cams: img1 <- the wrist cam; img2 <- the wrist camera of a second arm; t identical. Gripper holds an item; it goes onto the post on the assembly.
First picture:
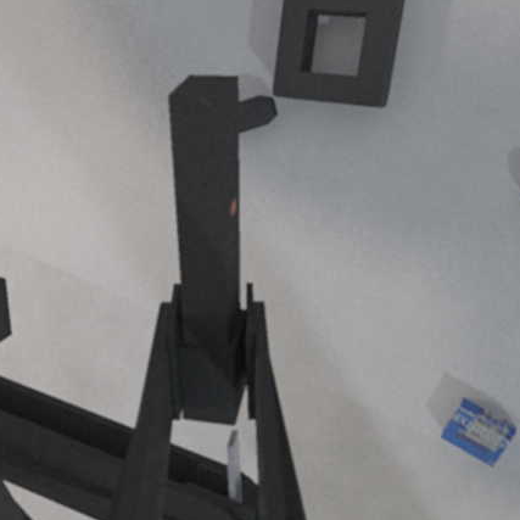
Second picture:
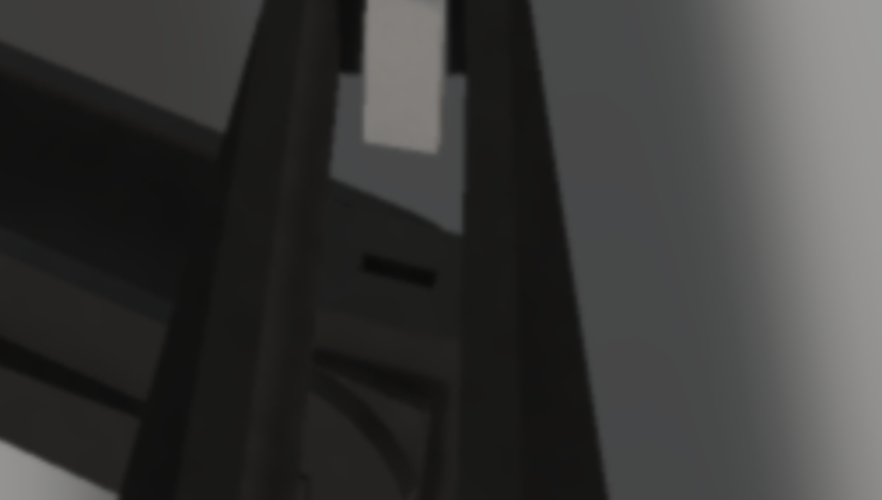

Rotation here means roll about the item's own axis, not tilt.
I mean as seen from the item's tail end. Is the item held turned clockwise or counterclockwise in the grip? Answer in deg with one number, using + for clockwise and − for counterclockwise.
11

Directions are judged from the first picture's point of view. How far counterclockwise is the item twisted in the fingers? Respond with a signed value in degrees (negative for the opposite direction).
-11

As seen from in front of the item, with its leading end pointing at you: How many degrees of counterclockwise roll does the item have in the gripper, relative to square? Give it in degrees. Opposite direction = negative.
11

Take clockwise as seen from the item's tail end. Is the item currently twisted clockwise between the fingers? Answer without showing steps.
yes
